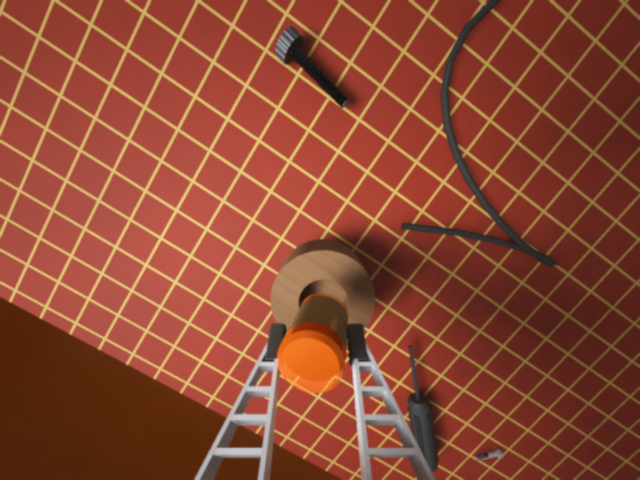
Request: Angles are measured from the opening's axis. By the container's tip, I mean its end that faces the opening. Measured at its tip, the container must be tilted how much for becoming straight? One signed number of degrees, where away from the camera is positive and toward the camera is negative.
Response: -2°
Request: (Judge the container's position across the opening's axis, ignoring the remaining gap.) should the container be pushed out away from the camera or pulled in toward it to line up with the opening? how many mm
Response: pushed out away from the camera, 6.7 mm
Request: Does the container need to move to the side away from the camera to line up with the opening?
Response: Yes
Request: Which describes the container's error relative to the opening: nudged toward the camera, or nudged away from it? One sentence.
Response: It's nudged toward the camera.
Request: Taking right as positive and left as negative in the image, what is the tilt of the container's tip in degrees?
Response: 9°
